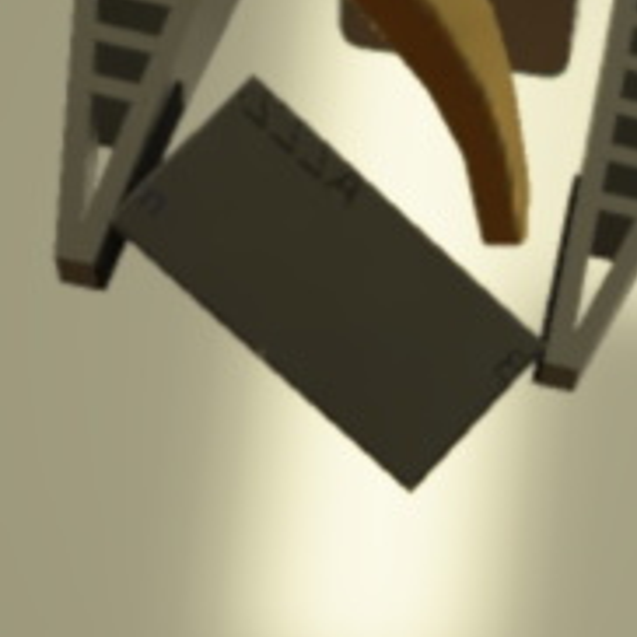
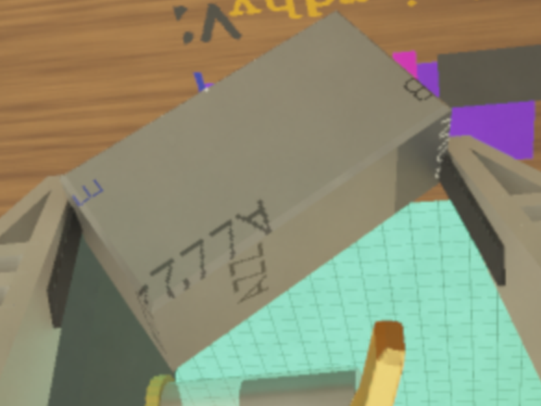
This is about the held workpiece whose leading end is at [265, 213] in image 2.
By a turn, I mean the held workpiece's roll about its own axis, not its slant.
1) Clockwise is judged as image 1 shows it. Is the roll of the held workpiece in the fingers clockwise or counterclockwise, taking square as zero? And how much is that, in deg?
30° clockwise

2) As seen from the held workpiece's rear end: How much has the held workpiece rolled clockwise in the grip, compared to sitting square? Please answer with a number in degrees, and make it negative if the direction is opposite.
-30

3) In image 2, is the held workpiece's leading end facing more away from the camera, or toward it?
away
